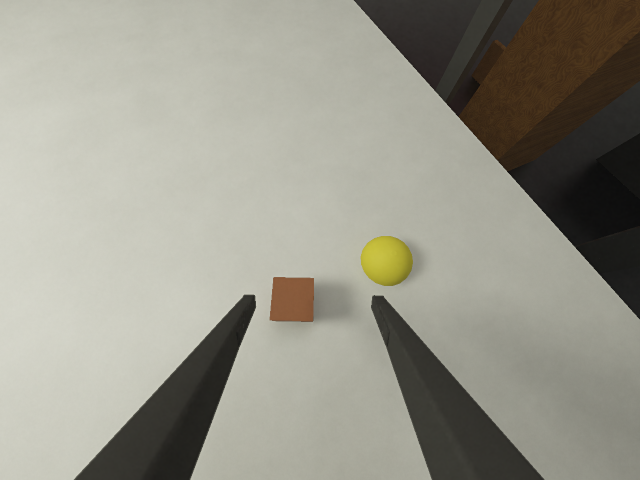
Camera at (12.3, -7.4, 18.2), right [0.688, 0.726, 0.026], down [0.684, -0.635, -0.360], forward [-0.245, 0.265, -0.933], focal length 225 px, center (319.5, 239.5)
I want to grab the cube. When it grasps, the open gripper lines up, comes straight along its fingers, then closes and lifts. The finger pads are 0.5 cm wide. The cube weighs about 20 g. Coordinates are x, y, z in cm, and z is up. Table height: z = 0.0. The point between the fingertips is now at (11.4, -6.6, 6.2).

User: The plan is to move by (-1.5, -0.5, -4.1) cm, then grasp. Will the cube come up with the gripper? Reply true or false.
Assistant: true

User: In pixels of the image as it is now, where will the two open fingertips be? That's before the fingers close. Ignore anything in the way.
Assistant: (250, 296) and (336, 297)

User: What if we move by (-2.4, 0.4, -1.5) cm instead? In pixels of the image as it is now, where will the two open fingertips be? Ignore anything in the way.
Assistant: (243, 269) and (340, 270)

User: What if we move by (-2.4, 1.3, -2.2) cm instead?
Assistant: (257, 262) and (349, 263)
